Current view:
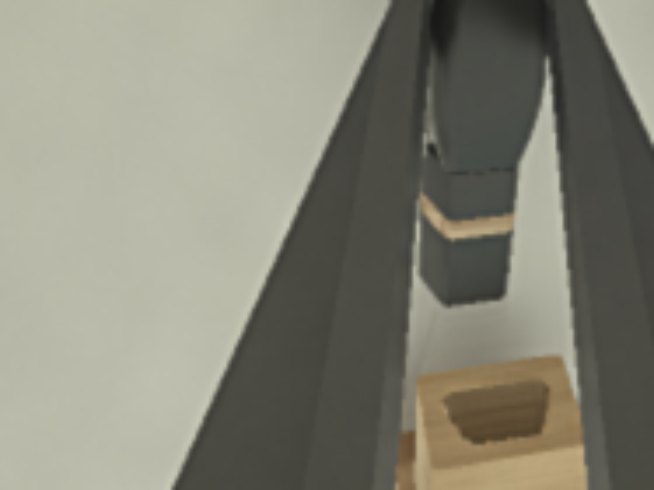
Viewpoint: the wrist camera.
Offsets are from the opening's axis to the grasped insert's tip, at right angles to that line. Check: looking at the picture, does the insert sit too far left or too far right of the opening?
Too far left
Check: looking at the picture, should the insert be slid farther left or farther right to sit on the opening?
Farther right
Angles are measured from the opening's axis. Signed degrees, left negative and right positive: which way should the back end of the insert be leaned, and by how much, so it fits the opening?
-2°
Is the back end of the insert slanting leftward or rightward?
It slants rightward.
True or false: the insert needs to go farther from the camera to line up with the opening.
False
